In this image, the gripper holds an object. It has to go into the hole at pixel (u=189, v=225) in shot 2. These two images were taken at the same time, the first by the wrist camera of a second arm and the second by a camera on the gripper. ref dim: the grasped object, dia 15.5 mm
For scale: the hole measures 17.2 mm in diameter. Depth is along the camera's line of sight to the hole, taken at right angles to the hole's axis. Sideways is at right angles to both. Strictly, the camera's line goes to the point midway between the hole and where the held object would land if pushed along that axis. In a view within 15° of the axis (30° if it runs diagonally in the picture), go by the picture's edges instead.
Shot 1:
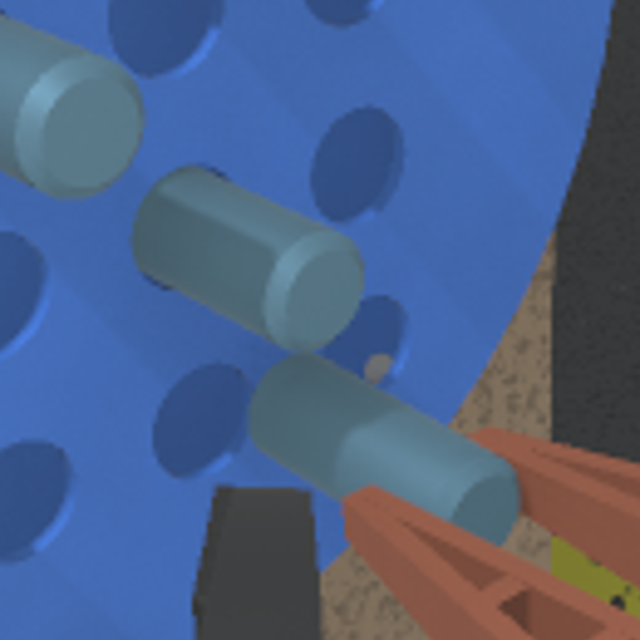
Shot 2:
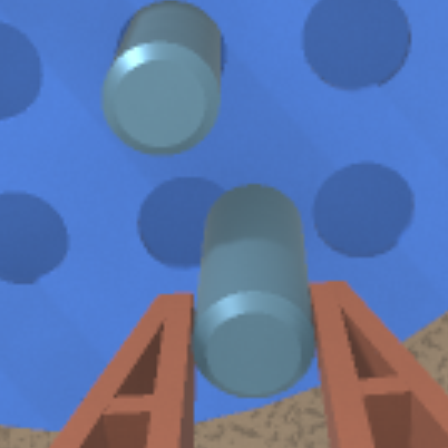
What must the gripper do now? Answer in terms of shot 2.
Move the object 10.5 mm left and 1.9 mm to the far side. Then guide it straight in.
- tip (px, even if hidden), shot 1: (285, 400)
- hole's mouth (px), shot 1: (204, 421)
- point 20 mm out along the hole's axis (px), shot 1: (295, 477)
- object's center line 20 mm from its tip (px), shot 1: (376, 455)
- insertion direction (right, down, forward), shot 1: [-0.67, -0.32, 0.67]
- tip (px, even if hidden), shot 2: (253, 225)
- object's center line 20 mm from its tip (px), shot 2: (253, 279)
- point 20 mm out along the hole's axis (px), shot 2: (185, 278)
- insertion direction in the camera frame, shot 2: [0.02, -0.42, 0.91]
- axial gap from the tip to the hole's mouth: 4.3 mm
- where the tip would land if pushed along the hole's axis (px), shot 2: (253, 215)
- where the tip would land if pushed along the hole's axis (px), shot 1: (266, 389)
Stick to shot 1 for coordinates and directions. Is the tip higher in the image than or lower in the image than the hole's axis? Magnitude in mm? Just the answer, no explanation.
higher, 8.2 mm
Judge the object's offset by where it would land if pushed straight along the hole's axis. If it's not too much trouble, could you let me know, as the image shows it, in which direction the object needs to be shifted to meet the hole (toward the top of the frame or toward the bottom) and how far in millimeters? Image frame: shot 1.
Toward the bottom of the frame, 8.2 mm
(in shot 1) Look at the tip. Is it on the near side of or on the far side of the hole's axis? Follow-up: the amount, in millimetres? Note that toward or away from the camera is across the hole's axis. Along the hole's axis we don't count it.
far side, 6.9 mm
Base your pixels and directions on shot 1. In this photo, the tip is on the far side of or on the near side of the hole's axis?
far side
